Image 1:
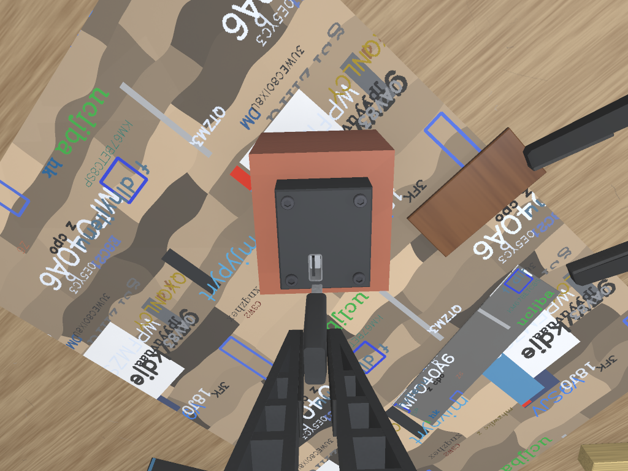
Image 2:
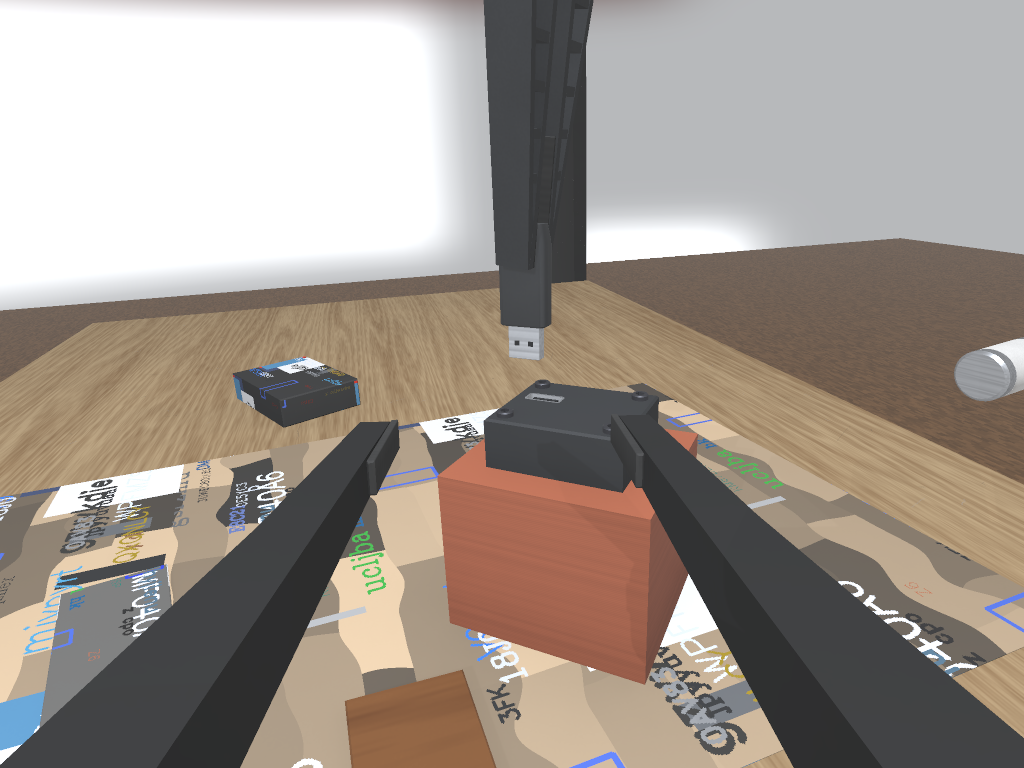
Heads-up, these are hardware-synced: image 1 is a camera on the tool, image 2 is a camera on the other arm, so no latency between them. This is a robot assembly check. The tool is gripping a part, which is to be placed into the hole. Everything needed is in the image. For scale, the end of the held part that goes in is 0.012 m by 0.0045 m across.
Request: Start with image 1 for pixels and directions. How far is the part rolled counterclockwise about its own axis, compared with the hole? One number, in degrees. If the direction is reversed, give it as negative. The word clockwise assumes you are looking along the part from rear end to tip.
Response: 0

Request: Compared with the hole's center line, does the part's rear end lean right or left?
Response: left

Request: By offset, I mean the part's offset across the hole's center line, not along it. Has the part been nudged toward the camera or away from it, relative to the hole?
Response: Away from it

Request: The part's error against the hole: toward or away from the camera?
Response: Away
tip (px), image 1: (317, 296)
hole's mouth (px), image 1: (315, 267)
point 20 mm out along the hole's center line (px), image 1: (316, 288)
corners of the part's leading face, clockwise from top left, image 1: (311, 284), (322, 284), (322, 308), (312, 308)
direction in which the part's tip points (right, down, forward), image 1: [0.03, -0.38, 0.92]
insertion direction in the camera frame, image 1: [-0.01, -0.38, 0.93]
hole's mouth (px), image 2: (544, 397)
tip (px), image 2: (526, 357)
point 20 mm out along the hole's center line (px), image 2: (543, 344)
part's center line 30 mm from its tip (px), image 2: (525, 273)
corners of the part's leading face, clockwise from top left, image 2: (508, 357), (514, 354), (544, 357), (539, 360)
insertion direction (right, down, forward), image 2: [0.04, 0.94, 0.33]
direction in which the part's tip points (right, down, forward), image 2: [0.02, 0.96, 0.29]
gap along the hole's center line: 14.8 mm
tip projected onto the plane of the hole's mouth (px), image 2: (527, 396)
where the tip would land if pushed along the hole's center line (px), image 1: (316, 280)
